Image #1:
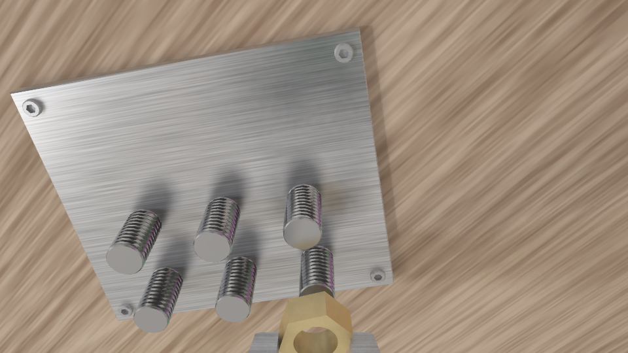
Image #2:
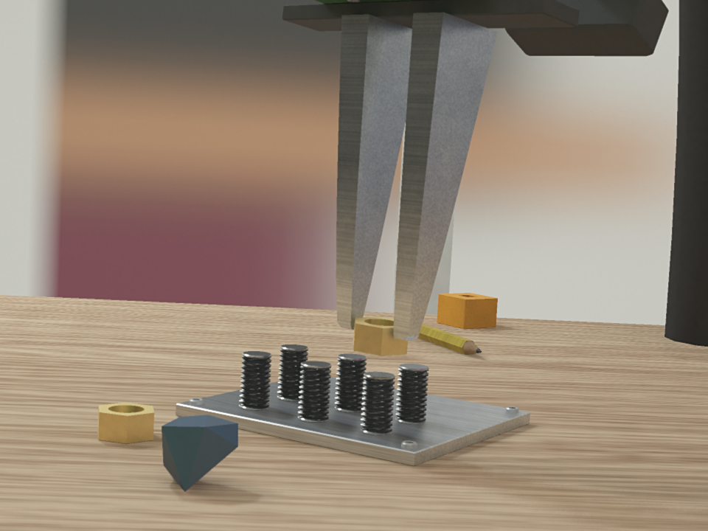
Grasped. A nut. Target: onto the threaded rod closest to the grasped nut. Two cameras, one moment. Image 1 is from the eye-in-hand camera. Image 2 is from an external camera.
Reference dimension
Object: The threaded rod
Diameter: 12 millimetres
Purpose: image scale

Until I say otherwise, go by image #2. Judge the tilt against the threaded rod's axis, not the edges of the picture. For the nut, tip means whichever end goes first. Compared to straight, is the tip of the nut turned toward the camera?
No
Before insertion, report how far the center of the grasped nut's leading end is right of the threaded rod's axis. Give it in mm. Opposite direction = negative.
-0.5
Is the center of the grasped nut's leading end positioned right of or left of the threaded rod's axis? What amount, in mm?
0.5 mm left
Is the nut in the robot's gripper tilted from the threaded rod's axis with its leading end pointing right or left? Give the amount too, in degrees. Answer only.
1° left
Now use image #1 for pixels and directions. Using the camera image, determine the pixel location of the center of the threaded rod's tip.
[316, 298]
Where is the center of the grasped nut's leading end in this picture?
[314, 317]
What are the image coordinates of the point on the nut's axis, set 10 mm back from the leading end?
[315, 342]
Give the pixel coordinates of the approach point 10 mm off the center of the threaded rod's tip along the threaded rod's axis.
[316, 320]
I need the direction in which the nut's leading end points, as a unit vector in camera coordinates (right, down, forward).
[-0.04, -0.48, 0.87]
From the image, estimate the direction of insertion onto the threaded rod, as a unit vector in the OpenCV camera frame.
[0.01, -0.47, 0.88]
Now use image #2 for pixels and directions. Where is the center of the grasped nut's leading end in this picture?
[379, 349]
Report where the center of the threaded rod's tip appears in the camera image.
[379, 374]
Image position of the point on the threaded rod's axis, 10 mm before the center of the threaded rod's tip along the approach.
[381, 347]
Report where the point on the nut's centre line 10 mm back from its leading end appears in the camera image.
[381, 322]
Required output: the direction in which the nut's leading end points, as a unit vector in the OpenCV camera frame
[-0.08, 0.99, 0.14]
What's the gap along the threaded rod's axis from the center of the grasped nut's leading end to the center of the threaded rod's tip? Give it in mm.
8.8 mm
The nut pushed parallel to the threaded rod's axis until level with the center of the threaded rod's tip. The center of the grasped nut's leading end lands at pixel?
[378, 373]
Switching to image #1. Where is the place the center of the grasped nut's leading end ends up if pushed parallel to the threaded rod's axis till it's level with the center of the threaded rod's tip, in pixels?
[314, 298]
